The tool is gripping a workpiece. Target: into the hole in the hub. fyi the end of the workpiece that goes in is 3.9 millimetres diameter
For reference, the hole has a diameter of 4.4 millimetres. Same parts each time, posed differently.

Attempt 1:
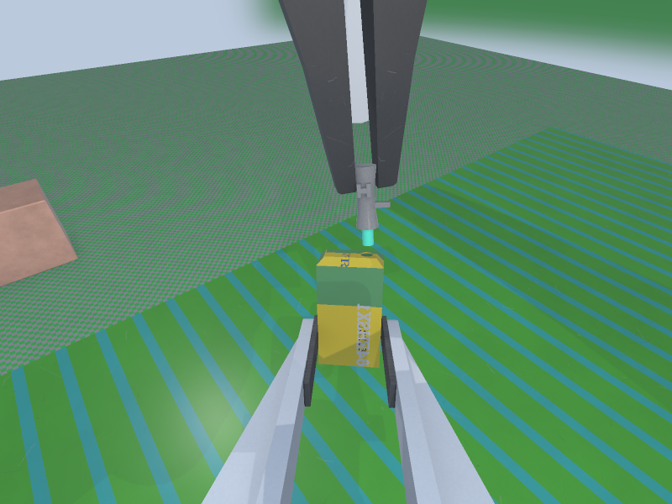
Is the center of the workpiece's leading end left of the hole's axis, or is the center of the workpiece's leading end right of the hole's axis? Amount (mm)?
0.4 mm right
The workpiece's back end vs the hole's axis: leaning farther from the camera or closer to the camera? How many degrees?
1° closer
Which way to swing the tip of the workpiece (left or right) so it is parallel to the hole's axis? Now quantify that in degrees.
4° left
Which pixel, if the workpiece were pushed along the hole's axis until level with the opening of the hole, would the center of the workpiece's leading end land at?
[367, 255]
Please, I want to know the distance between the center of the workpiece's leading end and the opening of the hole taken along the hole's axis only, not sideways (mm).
4.2

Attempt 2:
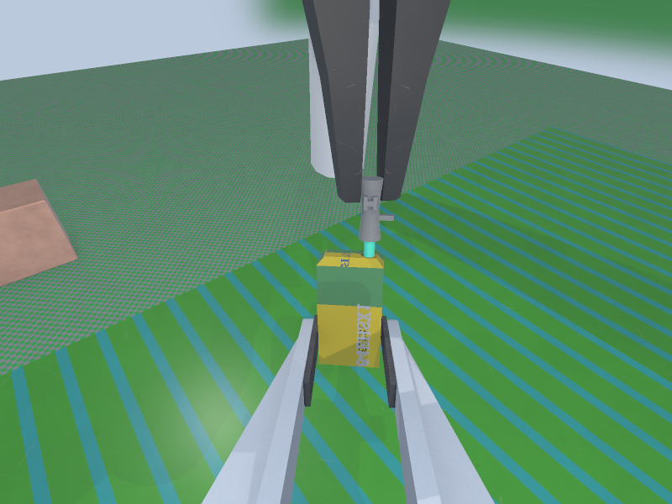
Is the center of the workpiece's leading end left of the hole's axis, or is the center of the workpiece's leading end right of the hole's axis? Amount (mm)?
0.8 mm right
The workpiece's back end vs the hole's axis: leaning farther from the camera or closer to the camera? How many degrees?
1° closer
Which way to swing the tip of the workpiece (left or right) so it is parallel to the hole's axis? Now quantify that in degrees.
0°
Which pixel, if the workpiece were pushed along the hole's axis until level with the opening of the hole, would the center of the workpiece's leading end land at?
[368, 256]
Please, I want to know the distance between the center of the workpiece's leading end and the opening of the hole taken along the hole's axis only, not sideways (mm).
0.2

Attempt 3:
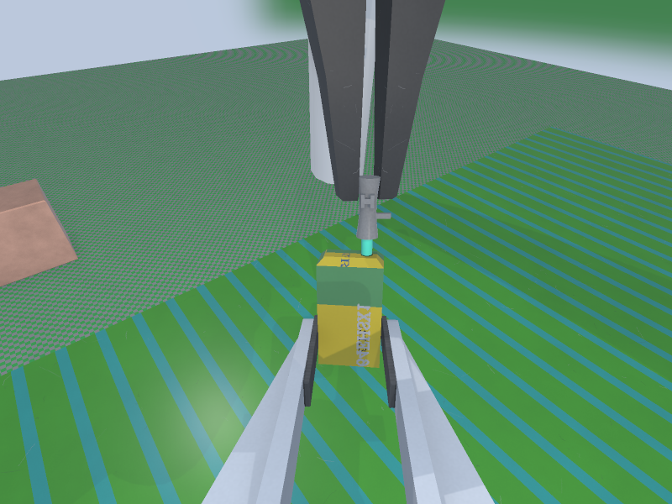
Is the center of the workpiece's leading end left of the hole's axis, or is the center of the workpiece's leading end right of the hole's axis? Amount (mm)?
0.1 mm left
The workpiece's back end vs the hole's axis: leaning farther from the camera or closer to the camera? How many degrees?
0°
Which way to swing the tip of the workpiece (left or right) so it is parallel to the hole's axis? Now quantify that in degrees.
0°
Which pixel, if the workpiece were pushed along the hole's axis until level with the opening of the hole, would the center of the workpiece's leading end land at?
[366, 254]
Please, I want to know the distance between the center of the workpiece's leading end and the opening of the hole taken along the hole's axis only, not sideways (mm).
0.2

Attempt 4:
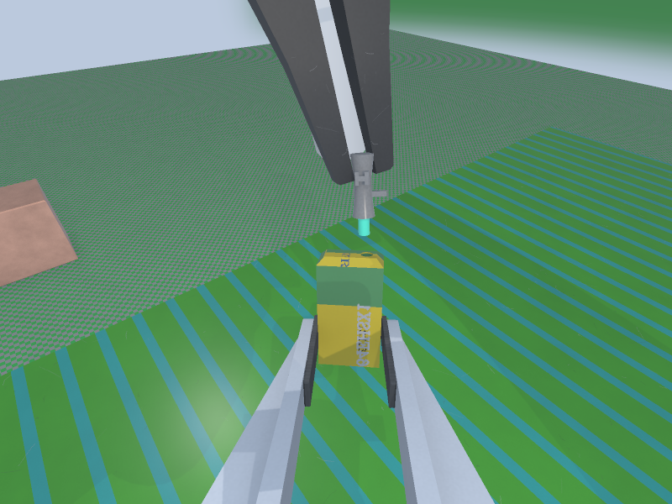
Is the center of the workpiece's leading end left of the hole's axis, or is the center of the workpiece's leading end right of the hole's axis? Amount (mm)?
1.1 mm left
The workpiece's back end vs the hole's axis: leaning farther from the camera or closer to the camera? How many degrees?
0°
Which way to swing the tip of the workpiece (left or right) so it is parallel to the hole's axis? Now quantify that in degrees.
3° left
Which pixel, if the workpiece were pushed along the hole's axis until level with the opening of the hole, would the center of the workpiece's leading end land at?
[363, 255]
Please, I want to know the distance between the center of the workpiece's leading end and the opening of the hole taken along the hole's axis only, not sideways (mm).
7.6

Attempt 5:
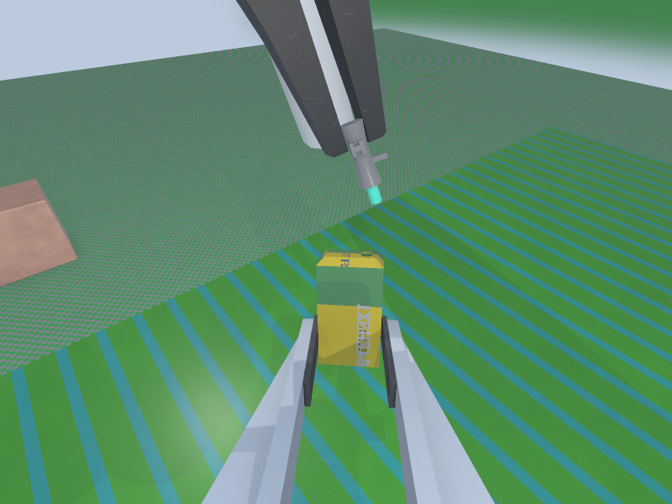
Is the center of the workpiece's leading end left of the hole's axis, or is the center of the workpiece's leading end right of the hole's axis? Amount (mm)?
2.8 mm right
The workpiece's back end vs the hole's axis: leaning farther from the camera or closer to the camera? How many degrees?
7° closer
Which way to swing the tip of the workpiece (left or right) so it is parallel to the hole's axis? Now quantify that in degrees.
19° left
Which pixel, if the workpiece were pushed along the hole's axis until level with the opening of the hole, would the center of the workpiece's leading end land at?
[374, 253]
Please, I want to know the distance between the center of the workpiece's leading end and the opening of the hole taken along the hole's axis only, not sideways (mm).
18.4

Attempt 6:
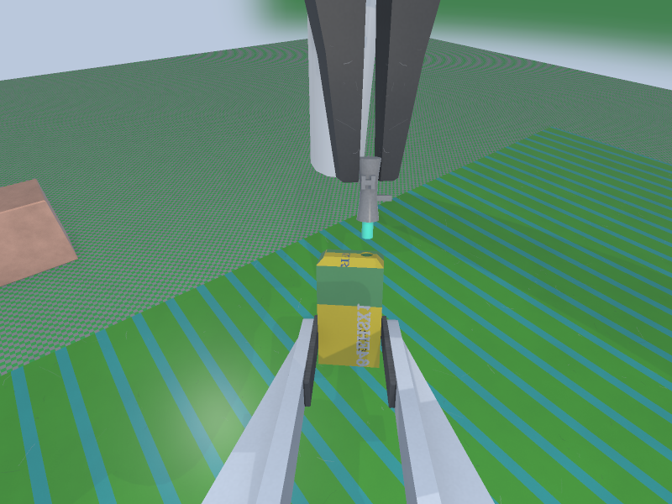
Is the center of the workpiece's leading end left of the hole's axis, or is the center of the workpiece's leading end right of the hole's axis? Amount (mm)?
0.0 mm
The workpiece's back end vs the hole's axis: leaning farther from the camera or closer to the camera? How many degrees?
0°
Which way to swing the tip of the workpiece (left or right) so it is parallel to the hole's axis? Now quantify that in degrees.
0°
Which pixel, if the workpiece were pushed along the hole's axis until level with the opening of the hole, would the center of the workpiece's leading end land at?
[366, 254]
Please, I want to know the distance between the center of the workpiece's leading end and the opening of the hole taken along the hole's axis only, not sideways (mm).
6.2
